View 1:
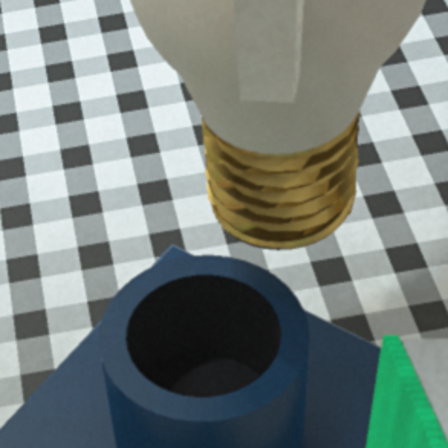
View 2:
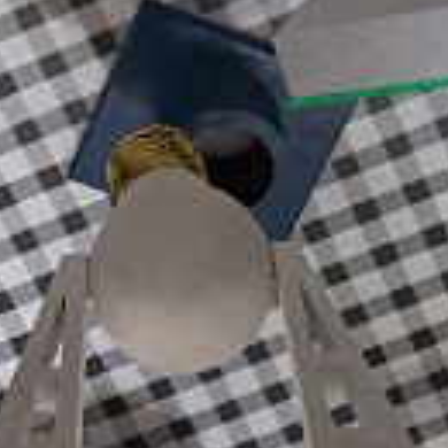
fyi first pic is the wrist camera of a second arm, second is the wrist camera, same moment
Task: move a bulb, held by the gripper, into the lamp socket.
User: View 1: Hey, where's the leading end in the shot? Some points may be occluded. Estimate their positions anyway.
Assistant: [281, 196]
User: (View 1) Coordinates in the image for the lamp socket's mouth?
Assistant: [202, 333]
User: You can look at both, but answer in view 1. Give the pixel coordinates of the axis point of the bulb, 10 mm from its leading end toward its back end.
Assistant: [280, 137]
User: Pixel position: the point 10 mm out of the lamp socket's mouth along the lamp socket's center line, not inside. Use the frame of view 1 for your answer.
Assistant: [199, 278]
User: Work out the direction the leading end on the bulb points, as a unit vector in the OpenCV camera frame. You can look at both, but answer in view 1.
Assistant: [0.15, 0.55, 0.82]
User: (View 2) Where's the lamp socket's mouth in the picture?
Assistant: [224, 170]
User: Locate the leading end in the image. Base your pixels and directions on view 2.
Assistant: [154, 165]
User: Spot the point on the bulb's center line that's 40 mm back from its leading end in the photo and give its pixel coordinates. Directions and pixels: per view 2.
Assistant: [185, 294]
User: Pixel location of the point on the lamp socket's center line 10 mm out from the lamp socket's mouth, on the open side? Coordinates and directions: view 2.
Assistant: [228, 196]
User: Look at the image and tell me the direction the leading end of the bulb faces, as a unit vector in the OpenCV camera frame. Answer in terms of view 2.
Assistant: [-0.08, -0.32, 0.94]
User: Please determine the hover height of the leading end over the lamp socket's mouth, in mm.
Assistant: 11.0 mm
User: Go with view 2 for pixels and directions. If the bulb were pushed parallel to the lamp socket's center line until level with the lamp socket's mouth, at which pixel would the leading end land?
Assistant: [153, 138]
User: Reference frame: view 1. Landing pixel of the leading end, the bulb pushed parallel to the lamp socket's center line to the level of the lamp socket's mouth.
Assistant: [279, 258]
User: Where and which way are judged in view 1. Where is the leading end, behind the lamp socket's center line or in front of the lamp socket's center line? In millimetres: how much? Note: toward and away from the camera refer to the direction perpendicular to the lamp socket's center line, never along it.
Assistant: behind, 11.5 mm
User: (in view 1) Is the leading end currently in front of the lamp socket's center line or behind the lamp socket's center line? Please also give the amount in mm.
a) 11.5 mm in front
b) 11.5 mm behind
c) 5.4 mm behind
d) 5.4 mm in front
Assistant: b
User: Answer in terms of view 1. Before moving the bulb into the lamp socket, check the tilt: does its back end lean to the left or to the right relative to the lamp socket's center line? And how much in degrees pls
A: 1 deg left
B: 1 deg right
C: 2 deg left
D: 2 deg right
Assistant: C
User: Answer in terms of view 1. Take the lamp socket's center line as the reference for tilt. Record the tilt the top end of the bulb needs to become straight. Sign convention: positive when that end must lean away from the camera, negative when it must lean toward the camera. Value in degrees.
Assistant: 5°
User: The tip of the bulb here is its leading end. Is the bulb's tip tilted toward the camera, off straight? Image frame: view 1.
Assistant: No.
